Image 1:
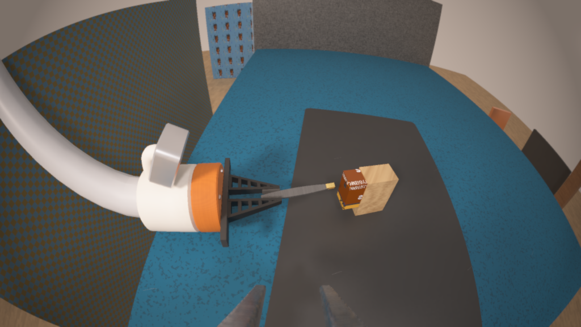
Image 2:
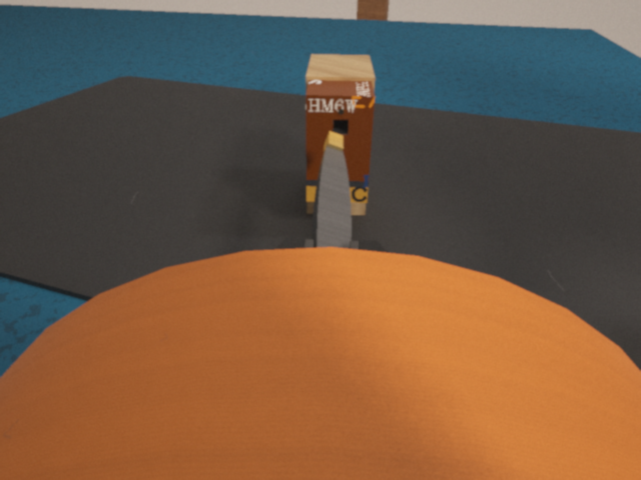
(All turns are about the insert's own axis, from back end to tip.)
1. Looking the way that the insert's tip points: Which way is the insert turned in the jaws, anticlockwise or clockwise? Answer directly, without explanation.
Clockwise
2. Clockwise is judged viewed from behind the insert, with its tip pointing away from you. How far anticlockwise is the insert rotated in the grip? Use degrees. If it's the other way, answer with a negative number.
-20
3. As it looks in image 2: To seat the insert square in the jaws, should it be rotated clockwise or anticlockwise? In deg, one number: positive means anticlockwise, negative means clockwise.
+20
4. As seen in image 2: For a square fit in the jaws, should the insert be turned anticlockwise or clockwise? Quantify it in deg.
Anticlockwise, 20 deg
